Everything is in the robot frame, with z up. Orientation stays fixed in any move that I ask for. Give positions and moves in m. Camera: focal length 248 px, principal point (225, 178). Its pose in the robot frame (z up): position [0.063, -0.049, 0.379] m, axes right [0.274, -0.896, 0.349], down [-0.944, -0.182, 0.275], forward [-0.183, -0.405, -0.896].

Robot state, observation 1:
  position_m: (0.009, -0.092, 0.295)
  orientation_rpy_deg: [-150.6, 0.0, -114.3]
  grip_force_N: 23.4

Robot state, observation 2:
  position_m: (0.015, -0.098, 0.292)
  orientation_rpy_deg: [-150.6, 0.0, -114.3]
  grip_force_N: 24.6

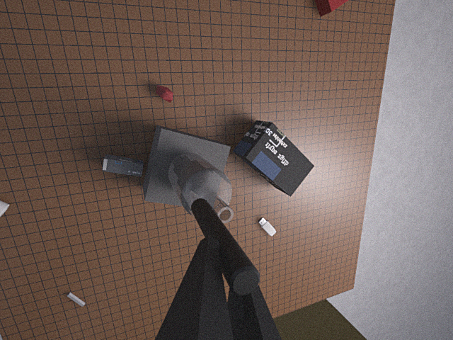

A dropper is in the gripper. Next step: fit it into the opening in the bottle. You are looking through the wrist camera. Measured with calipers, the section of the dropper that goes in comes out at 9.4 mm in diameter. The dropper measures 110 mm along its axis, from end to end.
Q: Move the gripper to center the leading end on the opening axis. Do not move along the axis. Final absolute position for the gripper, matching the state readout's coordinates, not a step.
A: (-0.002, -0.135, 0.292)

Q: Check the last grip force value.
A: 24.6 N

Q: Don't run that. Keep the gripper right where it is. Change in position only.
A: (0.000, 0.000, 0.000)

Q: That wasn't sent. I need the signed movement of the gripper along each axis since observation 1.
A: (0.006, -0.006, -0.003)
